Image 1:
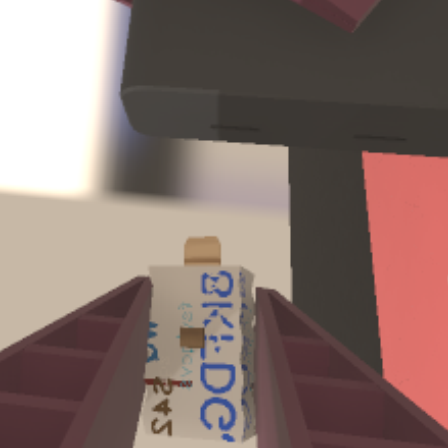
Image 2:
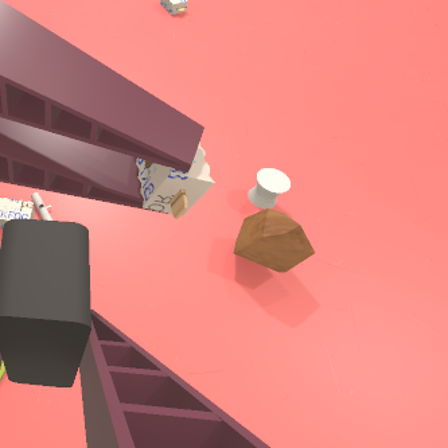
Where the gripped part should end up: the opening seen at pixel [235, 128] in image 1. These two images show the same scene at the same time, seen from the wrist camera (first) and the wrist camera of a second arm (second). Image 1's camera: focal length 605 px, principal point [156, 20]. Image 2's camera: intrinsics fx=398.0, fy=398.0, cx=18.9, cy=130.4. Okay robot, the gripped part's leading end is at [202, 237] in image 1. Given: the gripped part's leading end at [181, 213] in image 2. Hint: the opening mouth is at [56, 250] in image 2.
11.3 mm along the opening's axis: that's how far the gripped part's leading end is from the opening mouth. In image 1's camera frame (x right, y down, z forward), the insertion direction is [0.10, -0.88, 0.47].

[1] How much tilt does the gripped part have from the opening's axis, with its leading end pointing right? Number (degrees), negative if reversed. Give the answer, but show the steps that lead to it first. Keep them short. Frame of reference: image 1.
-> Leading end at [202, 237]
30 mm back along its center line: [202, 416]
If it were straight, that would be at [191, 416]
The difference has a component of 10.3 px right
At about 5.78 px/mm, that's 10.3 / 5.78 = 1.8 mm
Its back end leans asin(1.8 / 30) = 3° that way, so its leading end points left
So: -3
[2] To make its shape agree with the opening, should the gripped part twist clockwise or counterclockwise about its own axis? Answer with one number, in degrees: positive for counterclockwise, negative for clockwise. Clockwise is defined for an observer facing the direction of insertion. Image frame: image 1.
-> -14
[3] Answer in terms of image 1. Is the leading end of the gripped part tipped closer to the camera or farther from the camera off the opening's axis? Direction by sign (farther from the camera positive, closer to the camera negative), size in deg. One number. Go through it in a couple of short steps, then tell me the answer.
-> If it were straight, the gripped part would be seen about 81° from end-on
It's seen about 81° from end-on
Its back end leans 81 - 81 = 0°
So: 0
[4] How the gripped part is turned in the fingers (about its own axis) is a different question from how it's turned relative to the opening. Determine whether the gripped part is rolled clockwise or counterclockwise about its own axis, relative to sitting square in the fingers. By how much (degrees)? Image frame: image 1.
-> Counterclockwise, 14°
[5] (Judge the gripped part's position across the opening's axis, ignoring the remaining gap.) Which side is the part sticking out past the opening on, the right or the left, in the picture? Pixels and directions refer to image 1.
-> left
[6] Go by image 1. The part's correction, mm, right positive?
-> 4.7 mm
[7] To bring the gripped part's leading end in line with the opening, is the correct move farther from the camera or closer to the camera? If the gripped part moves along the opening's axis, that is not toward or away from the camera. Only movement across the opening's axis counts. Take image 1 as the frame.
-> Closer
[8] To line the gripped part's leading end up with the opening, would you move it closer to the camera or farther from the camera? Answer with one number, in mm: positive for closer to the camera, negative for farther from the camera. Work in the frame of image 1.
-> 34.5
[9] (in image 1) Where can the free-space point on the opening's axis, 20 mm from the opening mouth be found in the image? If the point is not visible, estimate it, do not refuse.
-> [230, 264]
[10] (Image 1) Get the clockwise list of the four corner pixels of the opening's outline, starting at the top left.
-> [211, 125], [259, 128], [258, 131], [211, 128]
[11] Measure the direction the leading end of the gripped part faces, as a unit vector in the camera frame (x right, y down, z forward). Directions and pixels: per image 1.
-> [0.04, -0.88, 0.48]
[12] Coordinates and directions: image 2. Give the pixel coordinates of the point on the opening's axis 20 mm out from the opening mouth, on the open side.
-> [58, 190]
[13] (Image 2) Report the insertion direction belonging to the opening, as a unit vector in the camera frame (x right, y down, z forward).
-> [-0.09, 0.75, -0.66]
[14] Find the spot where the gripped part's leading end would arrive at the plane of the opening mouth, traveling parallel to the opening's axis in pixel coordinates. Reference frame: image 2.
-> [188, 251]
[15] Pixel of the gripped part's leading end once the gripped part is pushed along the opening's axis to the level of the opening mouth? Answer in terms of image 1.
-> [206, 180]
